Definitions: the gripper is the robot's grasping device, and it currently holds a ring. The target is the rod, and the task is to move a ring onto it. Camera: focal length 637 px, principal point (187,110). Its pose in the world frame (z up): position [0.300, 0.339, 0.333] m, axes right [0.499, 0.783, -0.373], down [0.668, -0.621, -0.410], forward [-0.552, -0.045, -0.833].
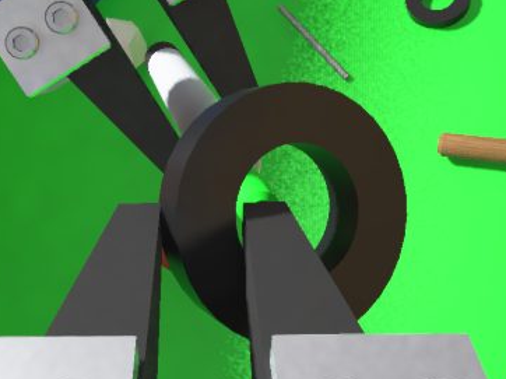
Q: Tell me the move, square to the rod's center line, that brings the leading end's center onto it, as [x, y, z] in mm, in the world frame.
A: [2.0, -2.2, -2.7]
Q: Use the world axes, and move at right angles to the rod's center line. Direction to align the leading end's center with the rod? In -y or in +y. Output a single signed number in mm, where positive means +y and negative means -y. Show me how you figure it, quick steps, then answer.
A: Move right ≈ 0.3 mm, along [0.37, 0.79, -0.48]
Move down in the image ≈ 4.0 mm, along [0.48, -0.61, -0.63]
y: 0.3 × 0.79 + 4.0 × -0.61 = -2.2 mm
Answer: -2.2
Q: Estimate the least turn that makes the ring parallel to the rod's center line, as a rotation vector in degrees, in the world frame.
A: [12, 8, -16]
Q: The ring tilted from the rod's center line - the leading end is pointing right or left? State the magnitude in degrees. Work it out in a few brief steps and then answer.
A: Leading end at (273,207)
10 mm back along its center line: (310,215)
If it were straight, that would be at (297,241)
The difference has a component of 14.3 px right
At about 7.52 px/mm, that's 14.3 / 7.52 = 1.9 mm
Its tail end leans asin(1.9 / 10) = 11° that way, so its leading end points left
Answer: left, 11°
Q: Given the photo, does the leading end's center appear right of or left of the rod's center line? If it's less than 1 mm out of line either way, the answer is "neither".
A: neither
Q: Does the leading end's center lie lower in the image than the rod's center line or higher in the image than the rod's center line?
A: higher
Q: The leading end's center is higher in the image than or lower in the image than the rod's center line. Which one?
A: higher
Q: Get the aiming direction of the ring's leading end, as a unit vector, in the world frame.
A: [-0.67, -0.34, -0.66]
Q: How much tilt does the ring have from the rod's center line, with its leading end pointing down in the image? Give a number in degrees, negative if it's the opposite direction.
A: +18
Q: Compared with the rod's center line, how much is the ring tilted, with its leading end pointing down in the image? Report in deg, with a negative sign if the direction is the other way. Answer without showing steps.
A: +18
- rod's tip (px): (261,213)
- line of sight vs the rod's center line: 31°
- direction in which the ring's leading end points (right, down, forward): [-0.35, 0.04, 0.94]
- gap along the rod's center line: 6.3 mm
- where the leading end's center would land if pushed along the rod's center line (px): (260,189)
